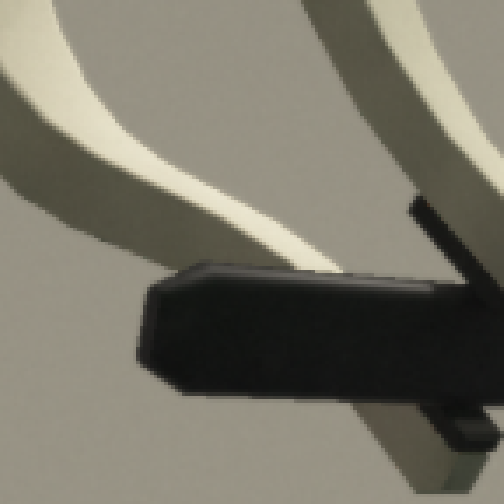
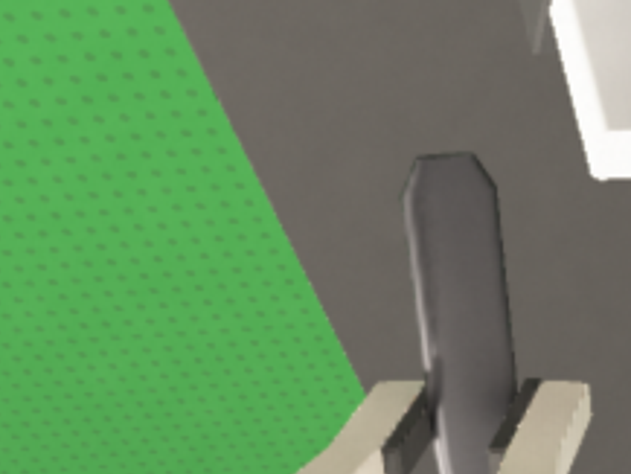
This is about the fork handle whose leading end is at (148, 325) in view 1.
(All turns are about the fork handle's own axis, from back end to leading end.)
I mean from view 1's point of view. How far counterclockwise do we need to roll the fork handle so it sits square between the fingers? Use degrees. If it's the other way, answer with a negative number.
-22
